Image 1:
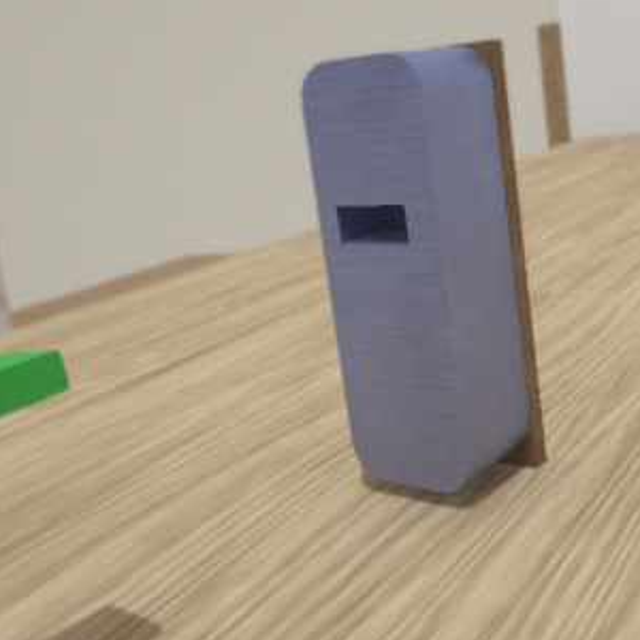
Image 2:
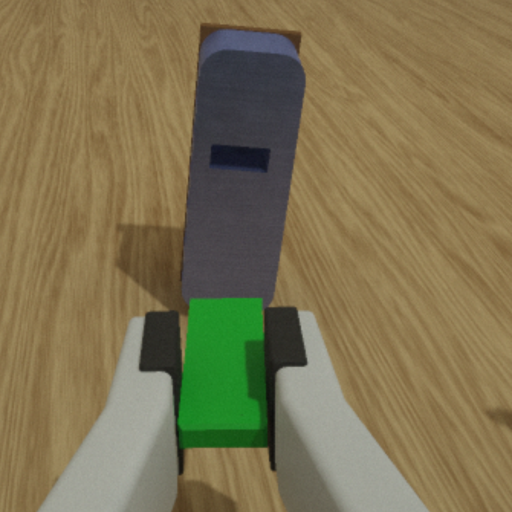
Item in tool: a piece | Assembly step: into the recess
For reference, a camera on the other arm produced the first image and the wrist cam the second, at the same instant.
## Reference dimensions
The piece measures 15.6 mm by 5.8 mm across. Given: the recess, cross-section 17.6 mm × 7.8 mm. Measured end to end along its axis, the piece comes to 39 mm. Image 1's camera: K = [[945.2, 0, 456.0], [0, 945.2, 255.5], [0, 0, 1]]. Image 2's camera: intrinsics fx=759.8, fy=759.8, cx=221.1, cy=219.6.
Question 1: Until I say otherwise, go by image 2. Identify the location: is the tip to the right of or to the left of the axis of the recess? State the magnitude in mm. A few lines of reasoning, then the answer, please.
Tip at x=226, y=307, recess at x=239, y=158
Gap along the axis ≈ 69.2 mm
Pushed straight in, it lands at x=220, y=178
Its miss has a component of 20.8 px to the left
Scale that way ≈ 3.34 px/mm
Offset = 20.8 / 3.34 = 6.2 mm
=> 6.2 mm left
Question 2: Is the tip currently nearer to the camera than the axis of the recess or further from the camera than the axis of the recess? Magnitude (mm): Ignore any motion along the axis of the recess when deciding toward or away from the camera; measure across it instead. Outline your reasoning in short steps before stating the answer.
Image 2: tip at x=226, y=307, recess at x=239, y=158
Image 1: tip at x=40, y=369, recess at x=371, y=225
Let g be the gap along the axis, d the offset away from image 2's camera, and s the offset to the right in image 2
s ≈ -6.2 mm
In image 2 it looks 32.2 mm out along the axis: 0.39 g + 0.92 d + 0.03 s = 32.2
In image 1 it looks 51.3 mm out along the axis: 0.67 g + 0.04 d - 0.74 s = 51.3
Solving: g = 69.4 mm, d = 5.8 mm
=> 5.8 mm further
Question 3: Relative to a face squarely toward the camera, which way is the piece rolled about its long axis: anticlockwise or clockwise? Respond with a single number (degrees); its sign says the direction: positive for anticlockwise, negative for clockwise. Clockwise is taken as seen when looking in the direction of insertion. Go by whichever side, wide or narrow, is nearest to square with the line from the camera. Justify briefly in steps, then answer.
Across its tip, its midline runs from x=194, y=307 to x=258, y=306
Square to the camera, that would run from x=194, y=306 to x=258, y=308
So it's rolled about 3° anticlockwise
=> +3
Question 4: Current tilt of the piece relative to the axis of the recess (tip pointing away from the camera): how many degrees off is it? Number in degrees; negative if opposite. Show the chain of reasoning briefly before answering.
If it were straight, the piece would be seen about 34° from end-on
It's seen about 36° from end-on
Its rear end leans 36 - 34 = 2° further from the camera, so its tip points nearer to the camera
=> -2
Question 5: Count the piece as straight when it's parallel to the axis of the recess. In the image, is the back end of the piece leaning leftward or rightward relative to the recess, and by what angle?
Leftward, 2°
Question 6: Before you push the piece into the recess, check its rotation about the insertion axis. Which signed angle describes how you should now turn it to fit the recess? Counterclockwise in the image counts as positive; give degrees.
-7°
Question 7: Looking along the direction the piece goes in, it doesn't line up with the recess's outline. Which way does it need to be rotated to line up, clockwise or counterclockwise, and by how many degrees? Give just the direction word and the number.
clockwise 7
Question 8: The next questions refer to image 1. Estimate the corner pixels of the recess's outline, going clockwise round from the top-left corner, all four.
x=335, y=206, x=404, y=204, x=409, y=244, x=341, y=244
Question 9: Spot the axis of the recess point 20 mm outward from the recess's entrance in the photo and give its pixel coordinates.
x=300, y=247
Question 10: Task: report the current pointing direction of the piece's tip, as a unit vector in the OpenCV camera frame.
[0.60, -0.25, 0.76]
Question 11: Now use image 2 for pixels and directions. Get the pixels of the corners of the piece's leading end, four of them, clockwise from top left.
x=193, y=299, x=258, y=298, x=258, y=315, x=194, y=315
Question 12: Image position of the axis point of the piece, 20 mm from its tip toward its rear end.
x=224, y=366
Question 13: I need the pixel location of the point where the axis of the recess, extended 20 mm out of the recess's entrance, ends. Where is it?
x=242, y=186
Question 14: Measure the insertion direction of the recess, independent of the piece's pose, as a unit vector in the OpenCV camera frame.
[-0.02, -0.46, 0.89]
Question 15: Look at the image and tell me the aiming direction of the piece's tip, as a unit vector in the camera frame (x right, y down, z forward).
[0.02, -0.48, 0.87]
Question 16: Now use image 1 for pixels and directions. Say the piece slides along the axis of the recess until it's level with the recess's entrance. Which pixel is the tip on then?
x=357, y=259
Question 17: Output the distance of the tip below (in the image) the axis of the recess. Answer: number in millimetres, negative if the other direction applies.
+5.5
